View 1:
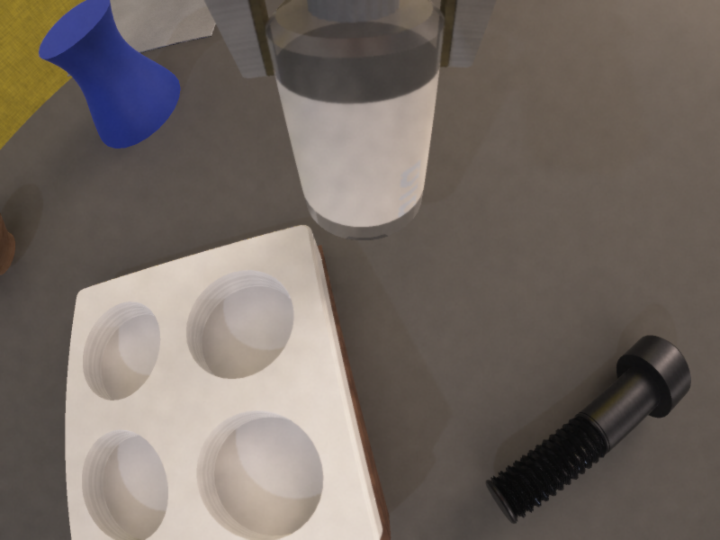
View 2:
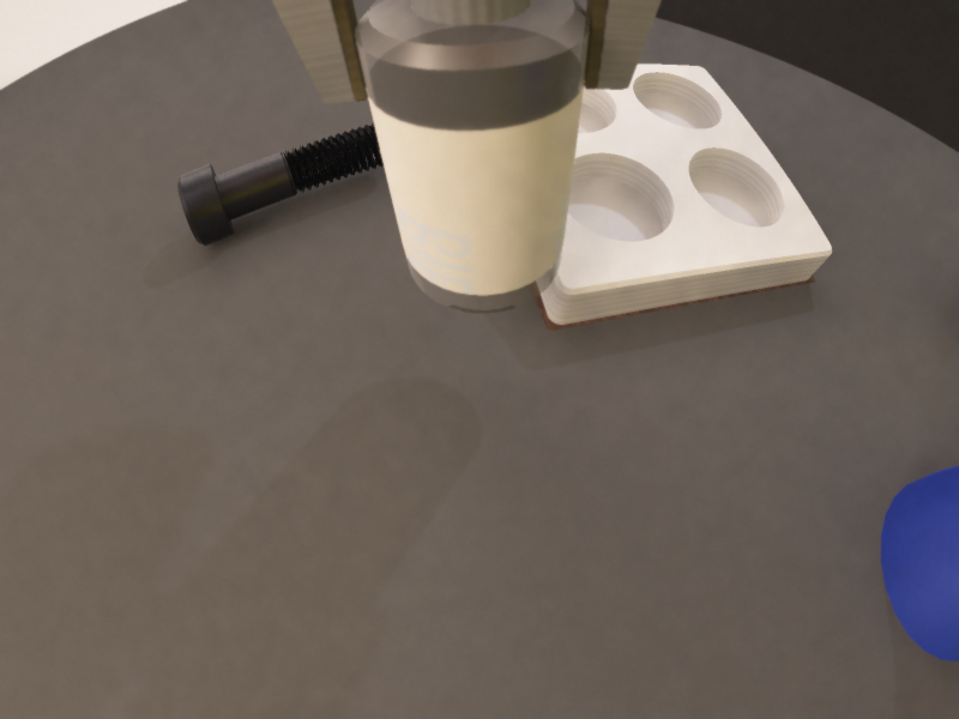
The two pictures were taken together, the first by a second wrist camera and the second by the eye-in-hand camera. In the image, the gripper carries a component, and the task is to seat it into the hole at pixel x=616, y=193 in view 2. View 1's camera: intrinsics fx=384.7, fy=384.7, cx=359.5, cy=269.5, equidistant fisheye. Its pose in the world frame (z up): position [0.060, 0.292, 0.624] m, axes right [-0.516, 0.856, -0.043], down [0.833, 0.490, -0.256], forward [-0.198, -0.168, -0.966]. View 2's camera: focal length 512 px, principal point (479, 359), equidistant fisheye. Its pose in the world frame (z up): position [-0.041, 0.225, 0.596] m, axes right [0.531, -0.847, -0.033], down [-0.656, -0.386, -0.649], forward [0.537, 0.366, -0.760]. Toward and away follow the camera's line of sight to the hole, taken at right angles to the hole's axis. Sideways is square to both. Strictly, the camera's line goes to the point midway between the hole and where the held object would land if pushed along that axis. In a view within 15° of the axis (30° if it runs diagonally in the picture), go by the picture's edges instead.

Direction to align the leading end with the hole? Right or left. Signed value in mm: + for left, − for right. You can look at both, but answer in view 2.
-24.7
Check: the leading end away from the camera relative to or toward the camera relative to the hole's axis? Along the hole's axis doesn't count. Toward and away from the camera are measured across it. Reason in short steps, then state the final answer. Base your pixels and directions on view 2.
View 2: leading end at (484, 255), hole at (616, 193)
View 1: leading end at (363, 196), hole at (237, 321)
Let g be the gap along the axis, d the offset away from view 2's camera, and s the offset to the right in view 2
s ≈ -24.7 mm
In view 2 it looks -19.4 mm out along the axis: 0.73 g + 0.68 d + 0.09 s = -19.4
In view 1 it looks -43.7 mm across the axis (down is positive): 0.9 d + 0.44 s = -43.7
Solving: g = 10.5 mm, d = -36.5 mm
Answer: Toward
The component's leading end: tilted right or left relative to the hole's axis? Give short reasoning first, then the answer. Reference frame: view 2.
Leading end at (484, 255)
30 mm back along its center line: (478, 129)
If it were straight, that would be at (492, 135)
The difference has a component of 16.0 px left
At about 6.73 px/mm, that's 16.0 / 6.73 = 2.4 mm
Its tail end leans asin(2.4 / 30) = 5° that way, so its leading end points right
Answer: Right
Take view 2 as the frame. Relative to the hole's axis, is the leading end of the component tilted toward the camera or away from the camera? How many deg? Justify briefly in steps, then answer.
If it were straight, the component would be seen about 37° from end-on
It's seen about 39° from end-on
Its tail end leans 39 - 37 = 2° away from the camera, so its leading end points toward the camera
Answer: Toward, 2 degrees
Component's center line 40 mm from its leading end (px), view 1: (356, 58)
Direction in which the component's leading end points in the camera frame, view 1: [0.04, 0.46, 0.89]
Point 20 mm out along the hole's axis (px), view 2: (637, 133)
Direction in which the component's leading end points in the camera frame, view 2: [0.04, 0.46, 0.89]
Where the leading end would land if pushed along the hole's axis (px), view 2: (482, 285)
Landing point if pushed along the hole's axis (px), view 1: (367, 221)
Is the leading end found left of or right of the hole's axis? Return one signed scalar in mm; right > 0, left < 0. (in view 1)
+42.5
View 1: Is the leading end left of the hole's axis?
No
